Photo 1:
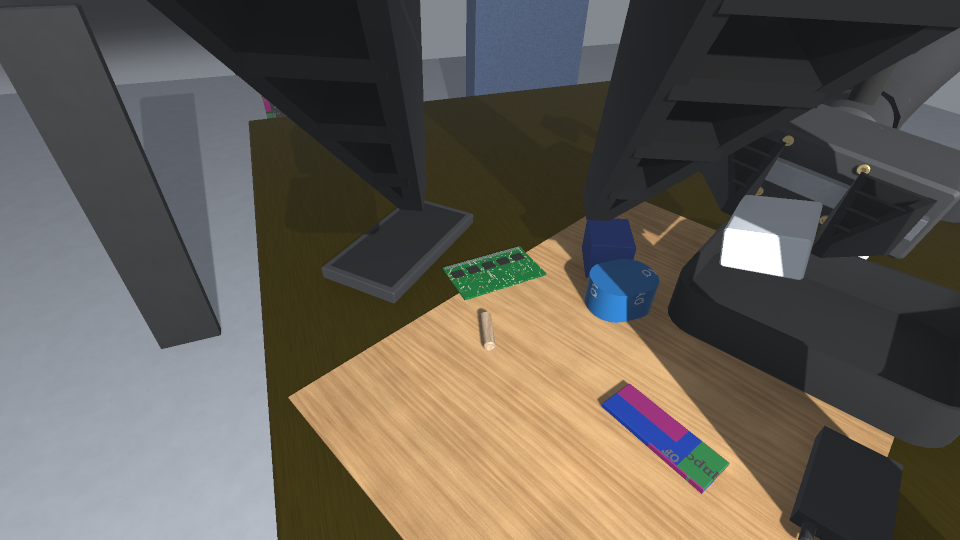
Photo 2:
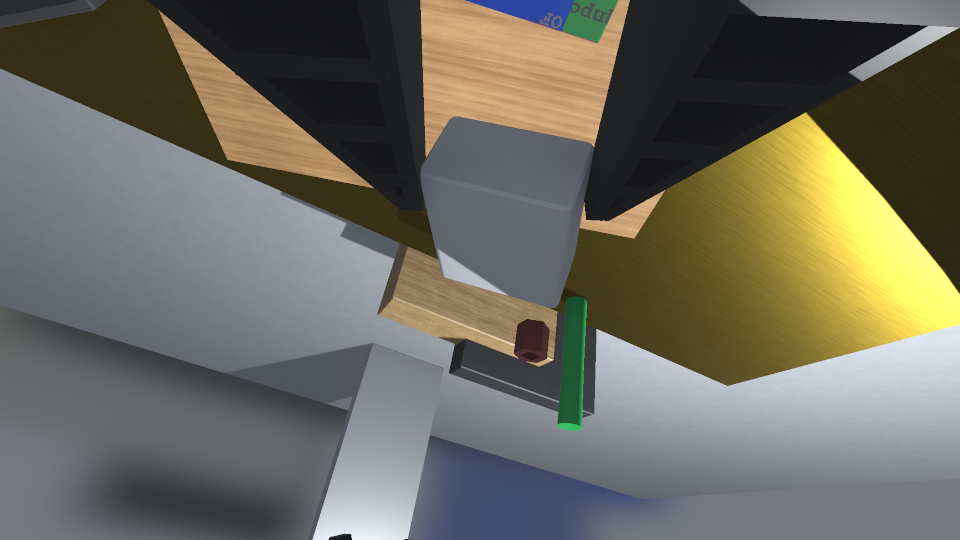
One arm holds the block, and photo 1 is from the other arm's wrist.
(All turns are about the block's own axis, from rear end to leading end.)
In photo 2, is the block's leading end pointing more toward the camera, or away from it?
Away

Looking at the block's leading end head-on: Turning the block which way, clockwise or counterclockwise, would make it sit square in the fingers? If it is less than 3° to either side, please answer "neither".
Clockwise

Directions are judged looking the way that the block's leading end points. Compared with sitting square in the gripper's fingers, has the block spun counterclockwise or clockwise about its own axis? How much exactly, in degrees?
18.7° clockwise
